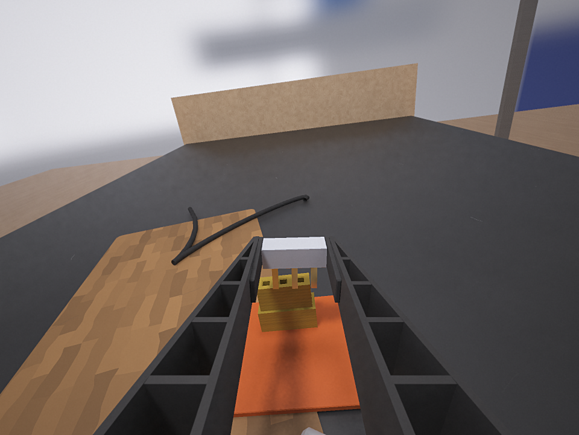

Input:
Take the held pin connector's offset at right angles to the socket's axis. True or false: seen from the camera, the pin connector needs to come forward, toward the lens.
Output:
False
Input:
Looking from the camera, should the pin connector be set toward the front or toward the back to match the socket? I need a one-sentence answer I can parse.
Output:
It should be set toward the back.
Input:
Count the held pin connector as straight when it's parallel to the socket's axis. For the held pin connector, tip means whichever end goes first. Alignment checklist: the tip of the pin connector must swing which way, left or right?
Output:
right
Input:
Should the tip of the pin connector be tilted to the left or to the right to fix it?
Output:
The tip should be tilted to the right.
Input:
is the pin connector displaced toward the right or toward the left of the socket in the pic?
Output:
toward the right
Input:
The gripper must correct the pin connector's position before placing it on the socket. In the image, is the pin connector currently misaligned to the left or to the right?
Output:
To the right
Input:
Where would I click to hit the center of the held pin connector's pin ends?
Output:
(294, 286)
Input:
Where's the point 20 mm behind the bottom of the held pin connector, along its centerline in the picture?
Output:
(294, 260)
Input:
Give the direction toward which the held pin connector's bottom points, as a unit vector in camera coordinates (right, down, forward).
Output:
[0.03, 0.90, 0.43]
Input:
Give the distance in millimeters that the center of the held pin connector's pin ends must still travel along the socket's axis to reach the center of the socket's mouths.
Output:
6.3 mm
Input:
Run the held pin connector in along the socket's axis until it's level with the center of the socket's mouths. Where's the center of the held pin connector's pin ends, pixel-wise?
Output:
(296, 294)
